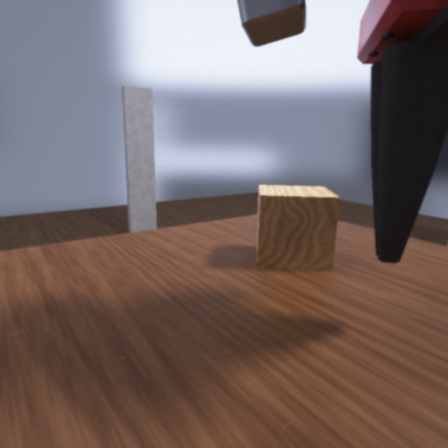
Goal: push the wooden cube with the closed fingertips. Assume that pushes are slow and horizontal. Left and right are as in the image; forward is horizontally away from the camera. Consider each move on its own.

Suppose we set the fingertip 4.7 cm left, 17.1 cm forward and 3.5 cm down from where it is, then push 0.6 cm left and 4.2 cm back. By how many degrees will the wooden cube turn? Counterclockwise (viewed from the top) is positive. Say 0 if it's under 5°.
35

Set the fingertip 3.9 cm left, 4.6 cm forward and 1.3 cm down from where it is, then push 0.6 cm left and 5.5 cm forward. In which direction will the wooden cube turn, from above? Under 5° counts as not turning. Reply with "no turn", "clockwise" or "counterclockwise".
clockwise

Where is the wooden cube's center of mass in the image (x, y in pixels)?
(292, 224)
